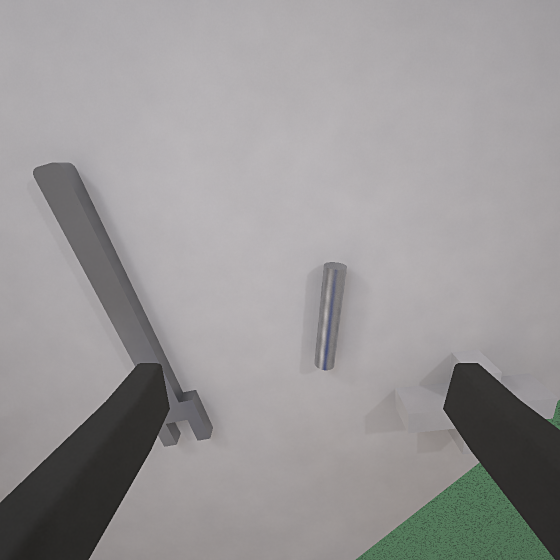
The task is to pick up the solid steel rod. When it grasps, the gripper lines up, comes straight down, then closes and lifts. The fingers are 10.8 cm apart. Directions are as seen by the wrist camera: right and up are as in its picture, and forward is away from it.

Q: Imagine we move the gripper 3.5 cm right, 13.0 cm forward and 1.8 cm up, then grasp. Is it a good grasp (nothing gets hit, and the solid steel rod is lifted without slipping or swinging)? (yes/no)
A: no

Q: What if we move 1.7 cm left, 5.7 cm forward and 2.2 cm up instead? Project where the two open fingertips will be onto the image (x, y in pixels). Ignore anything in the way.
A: (175, 312) and (362, 312)

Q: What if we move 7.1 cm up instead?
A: (166, 203) and (448, 202)

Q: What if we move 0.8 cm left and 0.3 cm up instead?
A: (145, 379) and (427, 379)
